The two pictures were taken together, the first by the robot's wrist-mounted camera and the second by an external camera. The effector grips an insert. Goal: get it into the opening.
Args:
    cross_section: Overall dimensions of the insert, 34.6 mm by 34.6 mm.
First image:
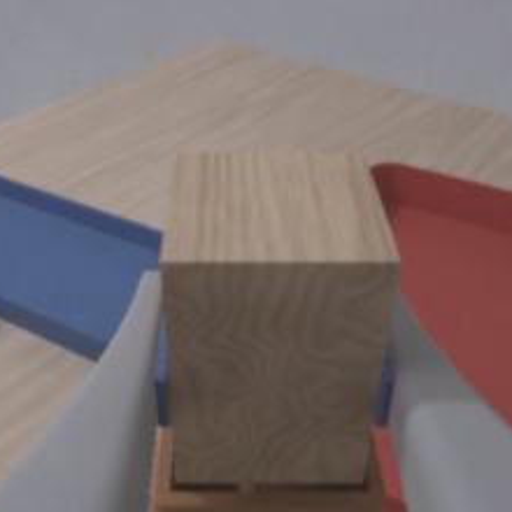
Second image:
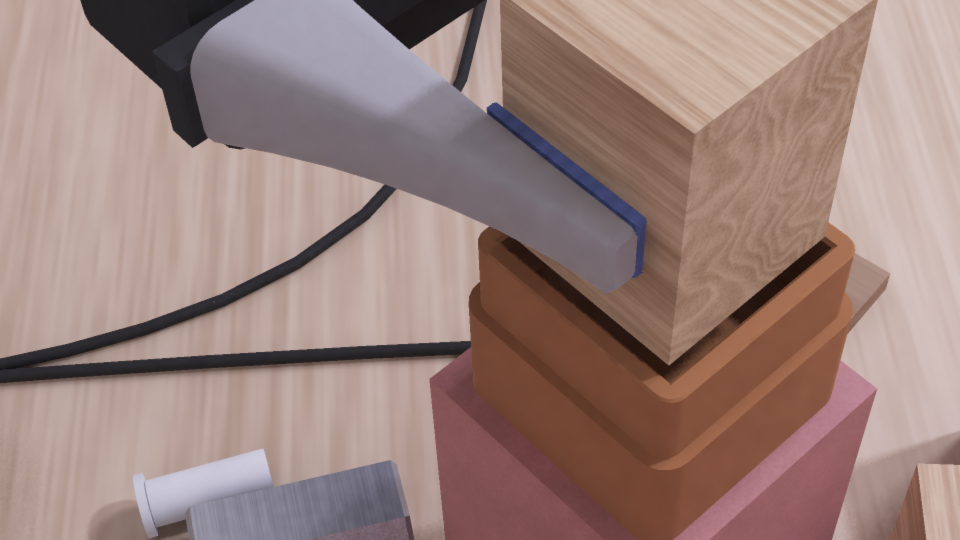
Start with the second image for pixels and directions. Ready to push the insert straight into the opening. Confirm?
Yes. It's lined up and straight, so guide it straight in.
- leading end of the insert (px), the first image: [265, 411]
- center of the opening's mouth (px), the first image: [266, 415]
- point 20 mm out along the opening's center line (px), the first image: [269, 343]
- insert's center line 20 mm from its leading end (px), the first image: [268, 338]
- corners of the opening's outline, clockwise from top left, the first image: [183, 355], [342, 355], [367, 489], [172, 489]
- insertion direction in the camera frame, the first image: [0.00, 0.82, 0.57]
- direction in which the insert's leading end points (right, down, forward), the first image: [0.00, 0.82, 0.57]
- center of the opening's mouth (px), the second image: [665, 242]
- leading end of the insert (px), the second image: [664, 233]
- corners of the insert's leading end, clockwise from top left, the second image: [506, 231], [661, 116], [825, 236], [668, 365]
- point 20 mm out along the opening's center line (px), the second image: [673, 157]
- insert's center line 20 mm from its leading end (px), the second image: [673, 147]
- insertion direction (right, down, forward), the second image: [0.03, 0.61, 0.79]
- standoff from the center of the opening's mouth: 2 mm
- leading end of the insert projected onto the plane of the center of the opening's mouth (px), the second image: [664, 240]
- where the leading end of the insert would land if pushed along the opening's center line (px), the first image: [265, 417]

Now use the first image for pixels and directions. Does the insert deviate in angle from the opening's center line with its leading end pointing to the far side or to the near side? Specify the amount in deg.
0 deg
